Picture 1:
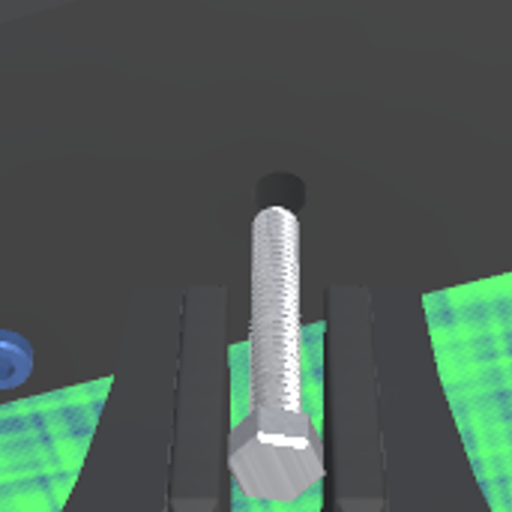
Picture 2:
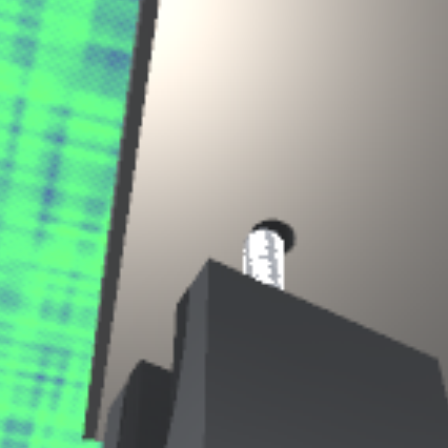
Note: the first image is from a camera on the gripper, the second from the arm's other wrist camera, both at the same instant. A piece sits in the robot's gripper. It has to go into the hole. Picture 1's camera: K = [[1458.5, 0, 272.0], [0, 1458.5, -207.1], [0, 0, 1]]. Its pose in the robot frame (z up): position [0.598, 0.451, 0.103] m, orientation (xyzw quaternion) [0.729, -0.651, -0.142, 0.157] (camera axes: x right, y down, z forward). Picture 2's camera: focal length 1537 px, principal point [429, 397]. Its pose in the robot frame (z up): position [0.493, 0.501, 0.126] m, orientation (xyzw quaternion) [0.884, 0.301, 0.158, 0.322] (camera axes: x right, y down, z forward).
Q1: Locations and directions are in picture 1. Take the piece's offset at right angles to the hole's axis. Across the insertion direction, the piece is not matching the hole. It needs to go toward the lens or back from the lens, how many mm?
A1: Toward the lens, 1.0 mm.
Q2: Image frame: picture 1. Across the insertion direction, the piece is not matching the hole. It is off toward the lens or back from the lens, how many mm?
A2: Back from the lens, 1.0 mm.
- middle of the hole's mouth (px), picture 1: [280, 194]
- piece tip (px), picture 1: [275, 224]
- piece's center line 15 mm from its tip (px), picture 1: [275, 407]
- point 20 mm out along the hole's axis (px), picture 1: [281, 442]
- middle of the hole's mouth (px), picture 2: [272, 238]
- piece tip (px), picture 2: [263, 243]
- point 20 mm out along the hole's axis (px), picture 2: [275, 408]
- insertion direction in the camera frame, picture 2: [-0.09, -0.66, 0.74]
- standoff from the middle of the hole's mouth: 1.7 mm
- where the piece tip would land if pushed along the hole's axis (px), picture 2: [263, 230]
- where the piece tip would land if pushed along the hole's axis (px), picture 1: [275, 206]
